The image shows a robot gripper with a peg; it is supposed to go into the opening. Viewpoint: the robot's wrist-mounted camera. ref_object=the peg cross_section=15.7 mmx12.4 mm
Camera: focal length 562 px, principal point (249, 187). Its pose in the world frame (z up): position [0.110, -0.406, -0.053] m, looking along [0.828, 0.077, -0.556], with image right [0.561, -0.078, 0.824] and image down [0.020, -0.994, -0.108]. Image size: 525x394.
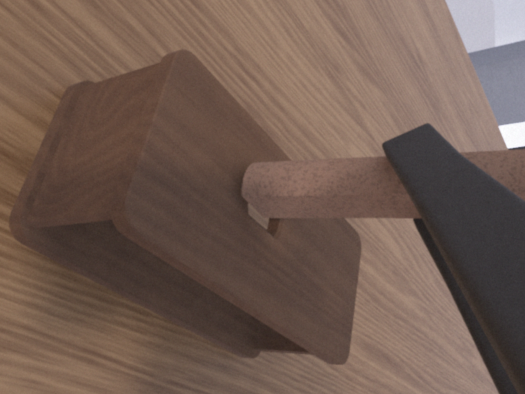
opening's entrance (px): (266, 210)
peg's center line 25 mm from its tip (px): (344, 190)
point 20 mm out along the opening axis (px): (332, 203)
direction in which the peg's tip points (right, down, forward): [-0.88, 0.02, 0.47]
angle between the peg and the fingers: 65°
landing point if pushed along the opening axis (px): (250, 192)

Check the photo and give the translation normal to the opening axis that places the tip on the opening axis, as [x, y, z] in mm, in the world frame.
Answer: [7.5, -4.8, 0.0]

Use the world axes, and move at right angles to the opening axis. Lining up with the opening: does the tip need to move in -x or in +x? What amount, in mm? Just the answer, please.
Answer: +x, 7.5 mm

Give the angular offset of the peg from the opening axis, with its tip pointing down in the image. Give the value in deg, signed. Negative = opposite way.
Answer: -5

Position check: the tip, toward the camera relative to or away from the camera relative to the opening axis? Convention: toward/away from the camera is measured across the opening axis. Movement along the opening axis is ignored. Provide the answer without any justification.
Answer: toward

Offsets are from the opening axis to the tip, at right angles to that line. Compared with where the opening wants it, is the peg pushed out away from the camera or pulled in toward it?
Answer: Pulled in

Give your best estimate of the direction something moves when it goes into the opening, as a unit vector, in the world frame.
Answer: [0.00, 0.00, -1.00]

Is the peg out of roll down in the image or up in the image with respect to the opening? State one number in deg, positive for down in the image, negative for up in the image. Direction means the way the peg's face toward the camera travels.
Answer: 3

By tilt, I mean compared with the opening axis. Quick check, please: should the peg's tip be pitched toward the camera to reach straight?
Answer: No

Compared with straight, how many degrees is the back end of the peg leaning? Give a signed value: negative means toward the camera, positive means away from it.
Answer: +5°
